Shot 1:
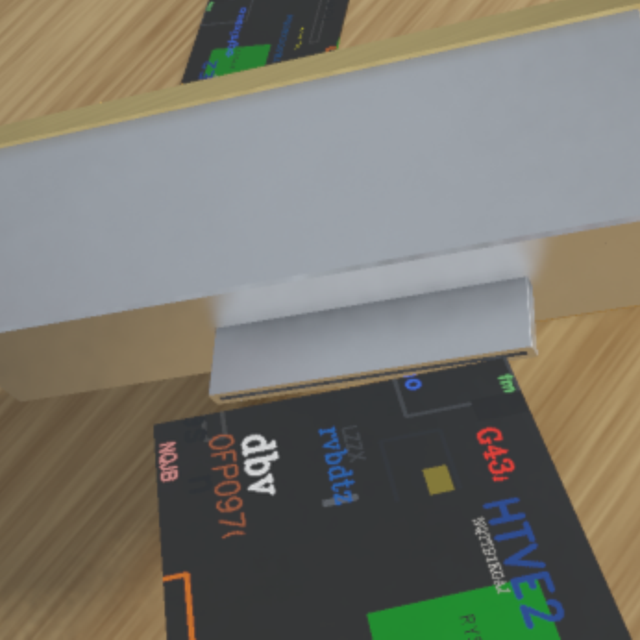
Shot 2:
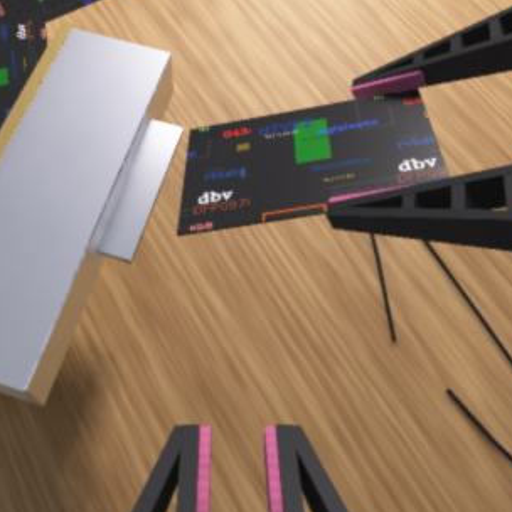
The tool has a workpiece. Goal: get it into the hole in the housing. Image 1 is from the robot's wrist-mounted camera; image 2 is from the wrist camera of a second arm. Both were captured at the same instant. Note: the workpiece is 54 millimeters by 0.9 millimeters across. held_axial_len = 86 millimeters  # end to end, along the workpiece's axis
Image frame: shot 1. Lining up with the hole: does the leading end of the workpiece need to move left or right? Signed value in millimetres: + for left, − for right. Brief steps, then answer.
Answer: Tip at (334, 391), hole at (368, 376)
Gap along the axis ≈ 10.1 mm
Pushed straight in, it lands at (336, 331)
Its miss has a component of 32.7 px left
Scale that way ≈ 6.21 px/mm
Offset = 32.7 / 6.21 = 5.3 mm
So: -5.3

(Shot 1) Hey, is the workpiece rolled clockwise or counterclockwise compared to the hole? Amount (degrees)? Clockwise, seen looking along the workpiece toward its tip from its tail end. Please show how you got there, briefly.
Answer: Across its tip, its midline runs from (163, 424) to (497, 360)
Matched to the hole, that would run from (179, 461) to (489, 321)
So it's rolled about 18° clockwise
So: clockwise, 18 degrees

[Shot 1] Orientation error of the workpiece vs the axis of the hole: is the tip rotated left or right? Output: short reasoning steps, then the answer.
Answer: Tip at (334, 391)
30 mm back along its center line: (373, 547)
If it were straight, that would be at (325, 595)
The difference has a component of 46.2 px right
At about 7.54 px/mm, that's 46.2 / 7.54 = 6.1 mm
Its tail end leans asin(6.1 / 30) = 12° that way, so its tip points left
So: left

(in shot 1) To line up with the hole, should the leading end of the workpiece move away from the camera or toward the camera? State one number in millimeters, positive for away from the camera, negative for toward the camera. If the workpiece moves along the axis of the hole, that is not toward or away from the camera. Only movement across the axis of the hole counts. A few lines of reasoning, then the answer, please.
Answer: Shot 1: tip at (334, 391), hole at (368, 376)
Shot 2: tip at (184, 178), hole at (158, 192)
Let g be the gap along the axis, d the offset away from shot 1's camera, and s the offset to the right in shot 1
s ≈ -5.3 mm
In shot 1 it looks 2.3 mm out along the axis: 0.9 g + 0.44 d + 0.01 s = 2.3
In shot 2 it looks -7.3 mm across the axis (down is positive): 0.71 d - 0.71 s = -7.3
Solving: g = 10.2 mm, d = -15.6 mm
So: 15.6

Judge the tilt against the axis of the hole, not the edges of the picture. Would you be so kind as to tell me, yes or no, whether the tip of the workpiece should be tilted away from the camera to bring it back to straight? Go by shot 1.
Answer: No
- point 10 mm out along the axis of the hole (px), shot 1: (366, 433)
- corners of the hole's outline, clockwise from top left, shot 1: (223, 396), (519, 351), (521, 355), (226, 399)
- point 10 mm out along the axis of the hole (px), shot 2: (183, 199)
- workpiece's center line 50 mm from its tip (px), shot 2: (325, 154)
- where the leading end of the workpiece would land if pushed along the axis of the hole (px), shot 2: (156, 170)

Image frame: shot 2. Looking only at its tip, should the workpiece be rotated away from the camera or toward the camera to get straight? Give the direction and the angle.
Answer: Toward the camera, 7°

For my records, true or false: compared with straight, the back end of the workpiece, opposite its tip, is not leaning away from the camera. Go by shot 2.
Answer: True

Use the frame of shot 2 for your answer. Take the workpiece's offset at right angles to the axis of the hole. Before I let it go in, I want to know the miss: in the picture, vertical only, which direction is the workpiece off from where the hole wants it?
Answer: Up
